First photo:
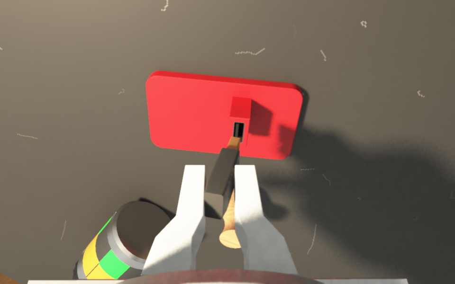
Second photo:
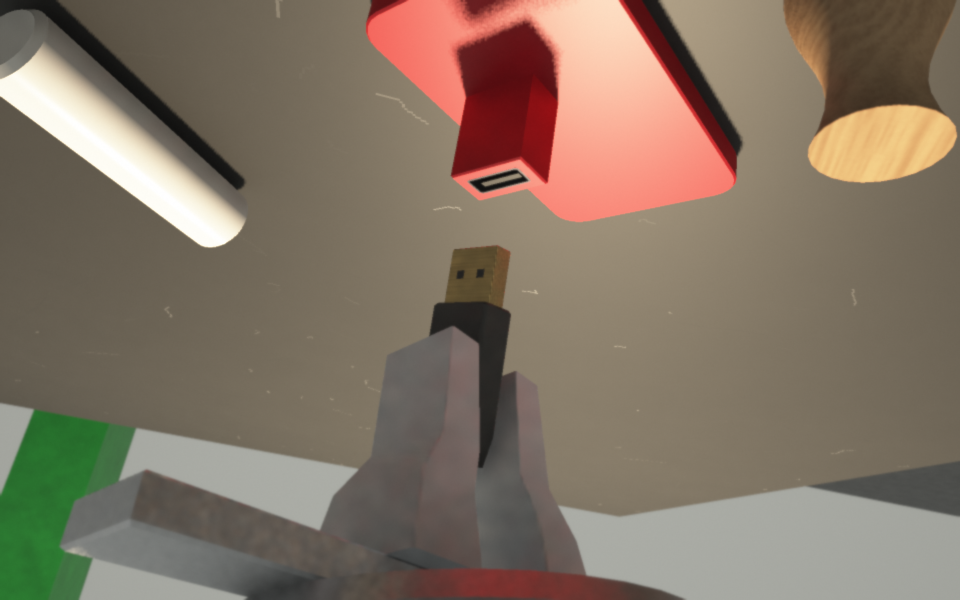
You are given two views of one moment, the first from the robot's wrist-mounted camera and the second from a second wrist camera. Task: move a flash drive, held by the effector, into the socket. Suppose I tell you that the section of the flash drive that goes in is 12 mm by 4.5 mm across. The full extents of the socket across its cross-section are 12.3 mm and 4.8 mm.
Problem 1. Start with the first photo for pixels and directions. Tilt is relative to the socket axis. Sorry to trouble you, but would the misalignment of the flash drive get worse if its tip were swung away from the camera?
Yes
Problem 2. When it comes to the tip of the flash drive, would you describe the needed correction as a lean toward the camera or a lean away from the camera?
Toward
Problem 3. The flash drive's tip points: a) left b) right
b
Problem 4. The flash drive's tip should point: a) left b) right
a
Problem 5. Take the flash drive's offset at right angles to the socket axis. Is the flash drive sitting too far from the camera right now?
No
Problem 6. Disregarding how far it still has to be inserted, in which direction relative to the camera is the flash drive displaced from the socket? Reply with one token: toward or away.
toward
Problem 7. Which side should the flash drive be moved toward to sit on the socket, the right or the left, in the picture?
right
